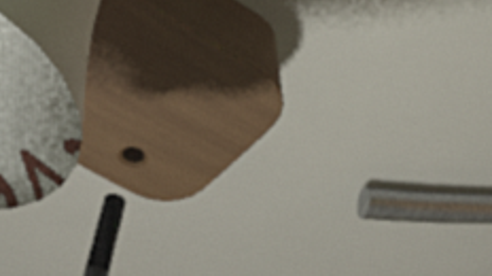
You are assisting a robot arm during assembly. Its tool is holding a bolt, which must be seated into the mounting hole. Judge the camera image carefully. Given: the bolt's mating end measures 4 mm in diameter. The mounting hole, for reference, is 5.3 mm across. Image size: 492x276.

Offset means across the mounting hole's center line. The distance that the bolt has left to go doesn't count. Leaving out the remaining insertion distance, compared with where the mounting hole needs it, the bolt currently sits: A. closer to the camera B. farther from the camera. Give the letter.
A
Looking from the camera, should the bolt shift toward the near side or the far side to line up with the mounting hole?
Far side
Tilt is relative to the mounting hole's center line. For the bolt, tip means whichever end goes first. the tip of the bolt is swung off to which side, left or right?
right
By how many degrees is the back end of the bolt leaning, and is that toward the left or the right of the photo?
4°, toward the left.
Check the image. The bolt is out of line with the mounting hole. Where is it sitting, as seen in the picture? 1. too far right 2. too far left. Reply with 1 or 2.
2
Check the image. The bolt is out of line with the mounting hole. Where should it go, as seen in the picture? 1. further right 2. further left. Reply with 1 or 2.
1
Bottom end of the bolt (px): (115, 199)
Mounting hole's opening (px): (133, 157)
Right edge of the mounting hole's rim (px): (144, 159)
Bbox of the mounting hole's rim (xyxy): [121, 148, 144, 165]
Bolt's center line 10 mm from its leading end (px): (104, 240)
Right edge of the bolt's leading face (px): (126, 202)
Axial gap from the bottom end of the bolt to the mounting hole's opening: 28.6 mm
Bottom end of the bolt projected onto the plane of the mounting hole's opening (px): (131, 102)
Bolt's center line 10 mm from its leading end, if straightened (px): (108, 240)
